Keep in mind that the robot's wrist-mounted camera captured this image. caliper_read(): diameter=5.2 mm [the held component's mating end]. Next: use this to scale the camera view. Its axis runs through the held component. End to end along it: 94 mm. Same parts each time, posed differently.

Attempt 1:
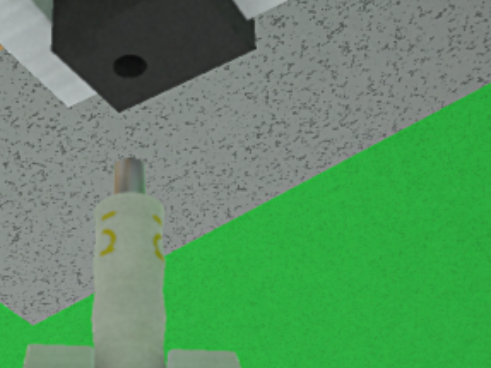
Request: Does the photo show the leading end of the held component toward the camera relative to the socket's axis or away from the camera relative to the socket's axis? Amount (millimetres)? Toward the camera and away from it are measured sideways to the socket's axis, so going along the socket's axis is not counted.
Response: 0 mm
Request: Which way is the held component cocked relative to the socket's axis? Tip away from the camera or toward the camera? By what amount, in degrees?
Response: 0°
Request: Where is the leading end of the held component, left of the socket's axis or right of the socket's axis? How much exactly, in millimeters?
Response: 0 mm
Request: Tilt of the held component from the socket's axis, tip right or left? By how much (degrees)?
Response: 0°
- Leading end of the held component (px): [129, 166]
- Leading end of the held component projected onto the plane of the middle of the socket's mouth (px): [129, 66]

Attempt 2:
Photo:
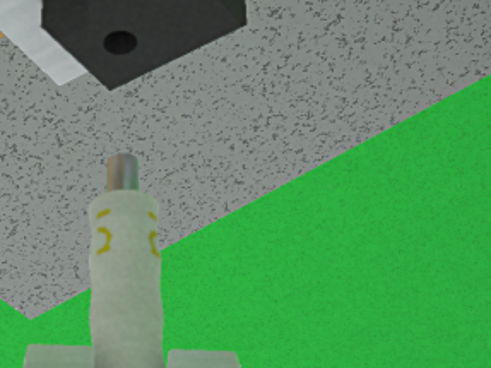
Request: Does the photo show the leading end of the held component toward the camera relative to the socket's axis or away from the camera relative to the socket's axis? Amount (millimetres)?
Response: Away, 1 mm
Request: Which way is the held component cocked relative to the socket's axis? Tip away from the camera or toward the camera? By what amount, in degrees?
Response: Toward, 2°
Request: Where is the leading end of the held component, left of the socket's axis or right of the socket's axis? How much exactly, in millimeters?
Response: Right, 1 mm
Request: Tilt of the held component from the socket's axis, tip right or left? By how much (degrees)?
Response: Left, 2°
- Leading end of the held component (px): [122, 161]
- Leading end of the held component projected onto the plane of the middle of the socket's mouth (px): [123, 47]

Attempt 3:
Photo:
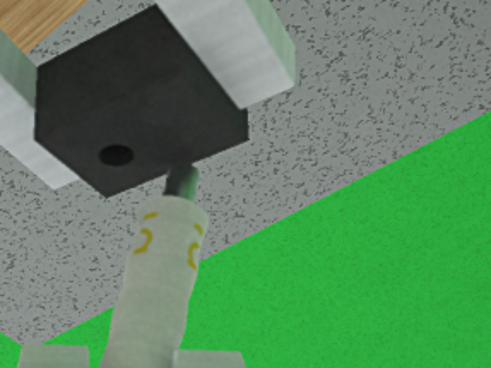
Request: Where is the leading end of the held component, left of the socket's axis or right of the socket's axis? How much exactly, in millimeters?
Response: Right, 11 mm
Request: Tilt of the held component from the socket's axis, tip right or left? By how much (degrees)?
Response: Right, 12°
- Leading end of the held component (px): [184, 172]
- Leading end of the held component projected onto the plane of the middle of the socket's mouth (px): [183, 158]

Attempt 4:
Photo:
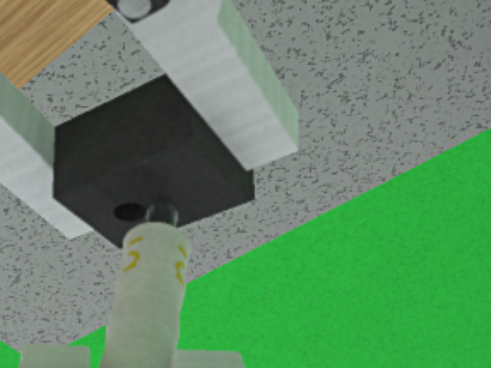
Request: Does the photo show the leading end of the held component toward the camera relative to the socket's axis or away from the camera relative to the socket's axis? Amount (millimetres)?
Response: Toward, 2 mm
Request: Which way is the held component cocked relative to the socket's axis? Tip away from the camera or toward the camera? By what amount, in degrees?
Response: Away, 16°
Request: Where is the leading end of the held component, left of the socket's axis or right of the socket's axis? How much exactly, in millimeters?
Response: Right, 6 mm
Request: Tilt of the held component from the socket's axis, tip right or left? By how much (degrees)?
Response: Right, 7°
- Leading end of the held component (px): [162, 213]
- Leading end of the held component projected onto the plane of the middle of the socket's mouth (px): [162, 205]

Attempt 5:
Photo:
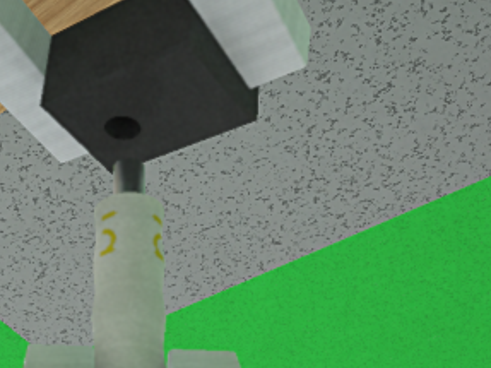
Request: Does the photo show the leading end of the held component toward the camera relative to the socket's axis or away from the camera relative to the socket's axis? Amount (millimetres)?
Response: Away, 4 mm
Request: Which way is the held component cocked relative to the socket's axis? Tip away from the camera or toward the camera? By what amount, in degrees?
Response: Toward, 2°
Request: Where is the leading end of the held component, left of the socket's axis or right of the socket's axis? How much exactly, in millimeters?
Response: Right, 2 mm
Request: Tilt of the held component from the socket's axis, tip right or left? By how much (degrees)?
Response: Left, 5°
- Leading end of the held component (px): [129, 166]
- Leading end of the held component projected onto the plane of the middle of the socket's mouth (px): [131, 144]
